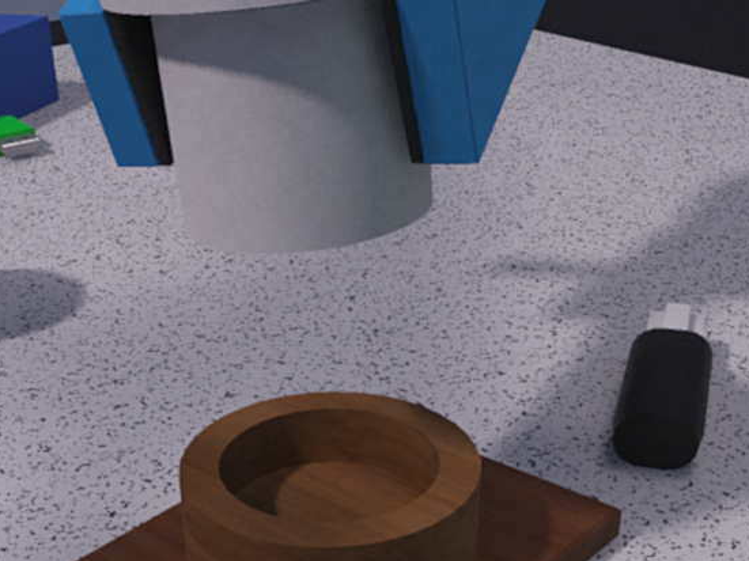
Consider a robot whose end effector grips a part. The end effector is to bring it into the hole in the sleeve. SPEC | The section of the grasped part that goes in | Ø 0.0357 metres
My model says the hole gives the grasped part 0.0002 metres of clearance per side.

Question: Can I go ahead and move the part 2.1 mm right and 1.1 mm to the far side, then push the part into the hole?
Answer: No. Swing the part's back end 4 degrees right and 2 degrees to the near side, pivoting on its lower end. Then make that move, and slide it straight in.
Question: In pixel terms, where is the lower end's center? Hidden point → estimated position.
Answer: (307, 211)
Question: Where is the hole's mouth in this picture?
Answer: (328, 461)
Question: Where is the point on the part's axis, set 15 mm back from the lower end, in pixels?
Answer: (296, 105)
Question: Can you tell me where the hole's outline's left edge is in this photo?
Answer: (218, 464)
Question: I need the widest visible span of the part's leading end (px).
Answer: 249
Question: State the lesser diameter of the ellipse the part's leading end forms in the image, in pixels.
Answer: 73
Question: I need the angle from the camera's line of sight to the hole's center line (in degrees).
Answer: 59
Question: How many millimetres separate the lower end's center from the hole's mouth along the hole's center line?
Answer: 42.7 mm
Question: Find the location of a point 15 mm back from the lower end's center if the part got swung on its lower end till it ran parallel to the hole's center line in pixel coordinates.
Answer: (304, 105)
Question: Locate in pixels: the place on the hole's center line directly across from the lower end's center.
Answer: (322, 208)
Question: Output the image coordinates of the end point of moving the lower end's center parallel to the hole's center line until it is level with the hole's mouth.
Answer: (315, 464)
